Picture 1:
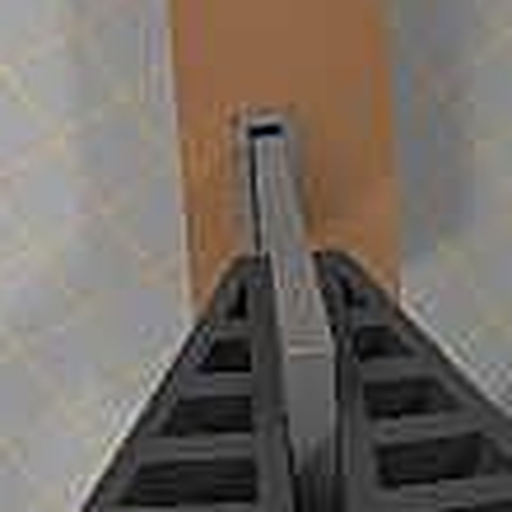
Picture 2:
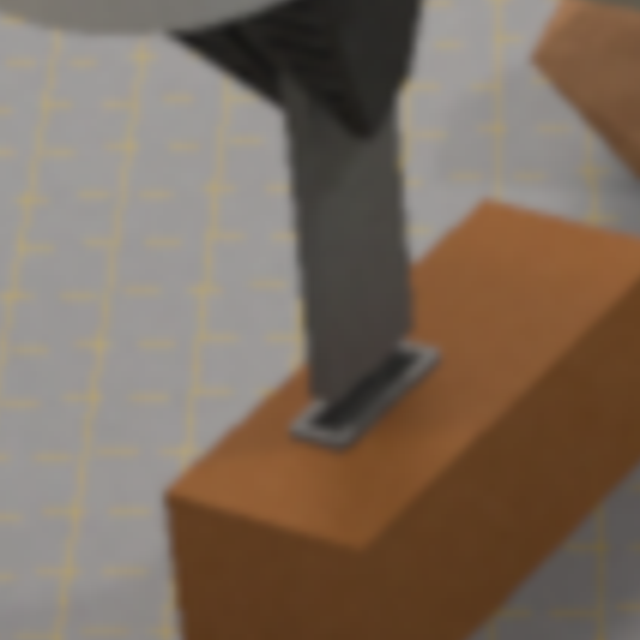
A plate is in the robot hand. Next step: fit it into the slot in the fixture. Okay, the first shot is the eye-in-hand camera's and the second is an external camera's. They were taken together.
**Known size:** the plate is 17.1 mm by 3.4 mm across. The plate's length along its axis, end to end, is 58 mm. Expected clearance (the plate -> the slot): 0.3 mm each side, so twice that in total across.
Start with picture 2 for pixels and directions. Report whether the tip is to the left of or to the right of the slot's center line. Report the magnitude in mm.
0.0 mm
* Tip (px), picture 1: (271,204)
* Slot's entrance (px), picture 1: (270,197)
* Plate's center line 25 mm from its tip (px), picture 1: (285,283)
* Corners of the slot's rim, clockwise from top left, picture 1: (249,128), (282,126), (291,262), (258,265)
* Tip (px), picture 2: (363,364)
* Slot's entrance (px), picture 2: (365,389)
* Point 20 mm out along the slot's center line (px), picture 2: (351,239)
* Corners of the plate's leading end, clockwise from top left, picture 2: (309,398), (390,324), (415,331), (335,406)
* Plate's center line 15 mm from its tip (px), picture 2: (353,252)
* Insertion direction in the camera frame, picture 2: [0.06, 0.84, 0.54]
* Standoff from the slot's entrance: 3.2 mm
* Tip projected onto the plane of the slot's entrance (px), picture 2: (365,388)
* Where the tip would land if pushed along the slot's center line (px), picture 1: (270,196)
